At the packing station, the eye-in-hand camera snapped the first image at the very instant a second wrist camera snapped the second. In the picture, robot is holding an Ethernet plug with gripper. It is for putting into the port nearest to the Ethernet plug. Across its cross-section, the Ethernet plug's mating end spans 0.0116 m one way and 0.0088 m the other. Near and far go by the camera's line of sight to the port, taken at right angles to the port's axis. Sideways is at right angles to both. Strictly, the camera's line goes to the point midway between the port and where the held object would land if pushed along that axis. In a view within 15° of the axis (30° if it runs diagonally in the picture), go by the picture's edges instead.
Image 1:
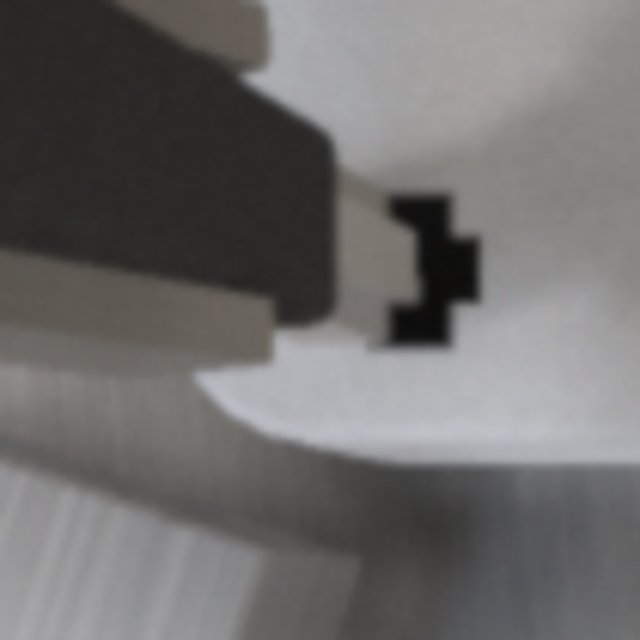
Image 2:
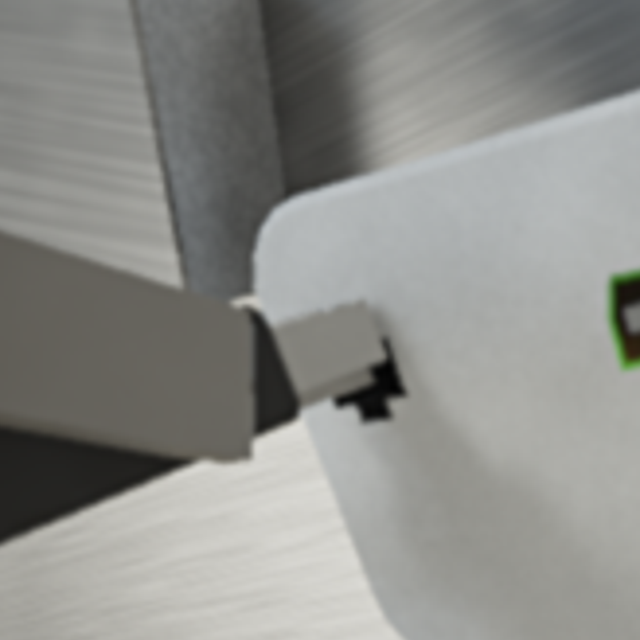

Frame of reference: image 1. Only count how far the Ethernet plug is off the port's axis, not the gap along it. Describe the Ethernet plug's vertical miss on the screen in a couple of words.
Too far down

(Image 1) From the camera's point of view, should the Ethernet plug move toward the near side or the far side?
Toward the near side.

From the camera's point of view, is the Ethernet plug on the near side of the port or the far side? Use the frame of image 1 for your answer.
The far side.

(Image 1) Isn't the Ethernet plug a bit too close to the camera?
No
